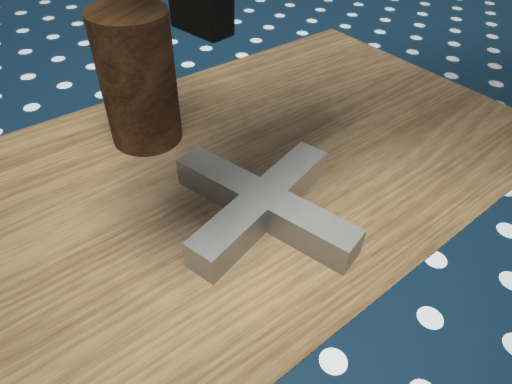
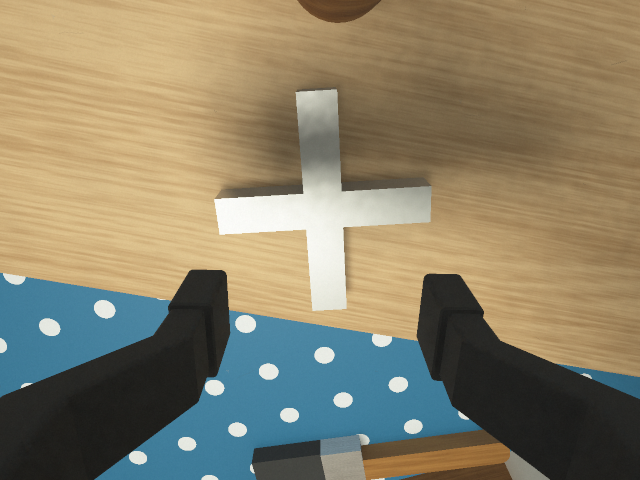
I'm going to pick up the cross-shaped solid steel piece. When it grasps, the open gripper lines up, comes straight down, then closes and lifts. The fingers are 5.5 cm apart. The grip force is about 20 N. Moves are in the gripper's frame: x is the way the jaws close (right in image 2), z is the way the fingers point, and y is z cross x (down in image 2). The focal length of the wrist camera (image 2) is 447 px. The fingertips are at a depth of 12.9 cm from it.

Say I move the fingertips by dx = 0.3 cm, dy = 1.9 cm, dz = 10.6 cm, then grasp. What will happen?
A finger hits the cross-shaped solid steel piece on the way in.

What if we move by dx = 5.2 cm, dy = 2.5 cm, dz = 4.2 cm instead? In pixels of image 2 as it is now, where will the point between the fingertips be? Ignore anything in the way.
(453, 309)

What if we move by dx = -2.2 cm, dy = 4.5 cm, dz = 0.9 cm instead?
(255, 406)
